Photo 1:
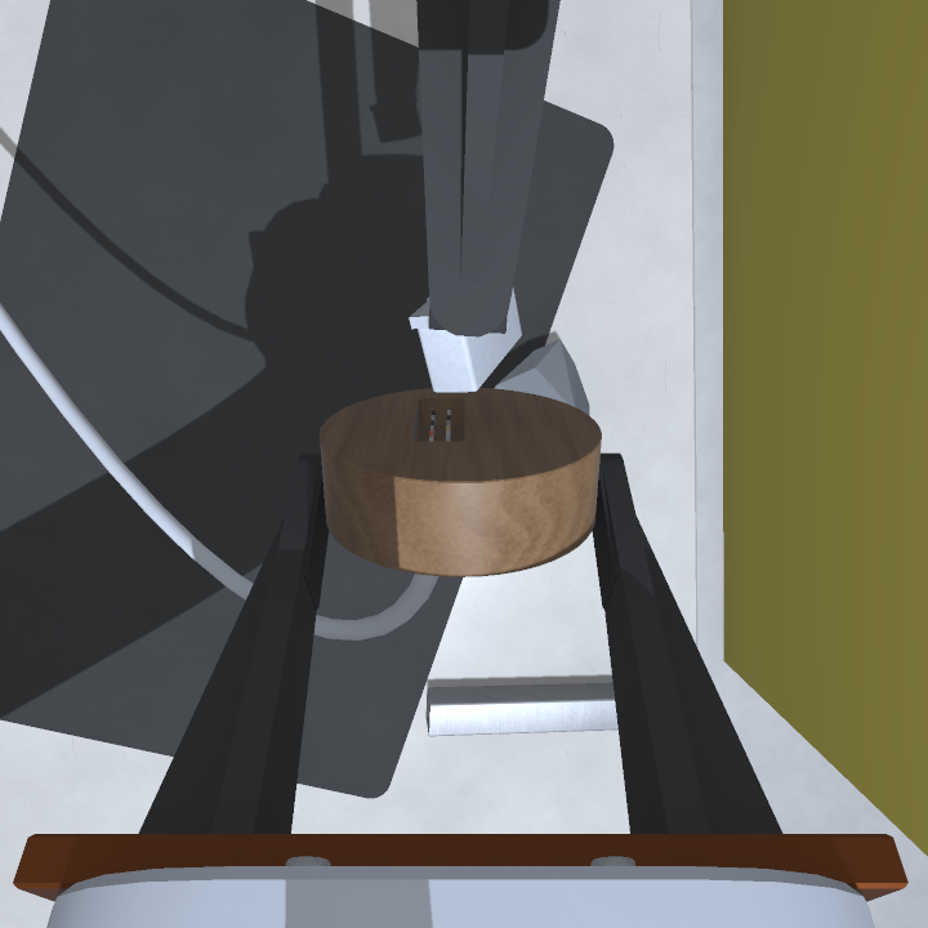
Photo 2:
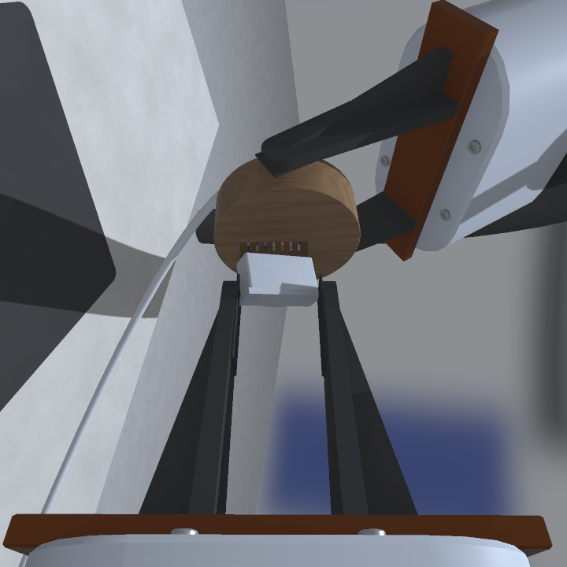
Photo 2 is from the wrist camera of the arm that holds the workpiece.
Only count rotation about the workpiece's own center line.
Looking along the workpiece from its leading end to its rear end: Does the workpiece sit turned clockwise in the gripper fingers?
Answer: no

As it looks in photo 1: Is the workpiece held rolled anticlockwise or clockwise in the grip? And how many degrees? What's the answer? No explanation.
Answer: 25° clockwise

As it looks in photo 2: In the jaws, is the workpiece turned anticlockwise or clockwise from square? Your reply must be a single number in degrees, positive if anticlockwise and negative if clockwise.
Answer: -25

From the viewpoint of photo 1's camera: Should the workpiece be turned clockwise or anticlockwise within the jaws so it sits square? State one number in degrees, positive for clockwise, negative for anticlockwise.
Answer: -25
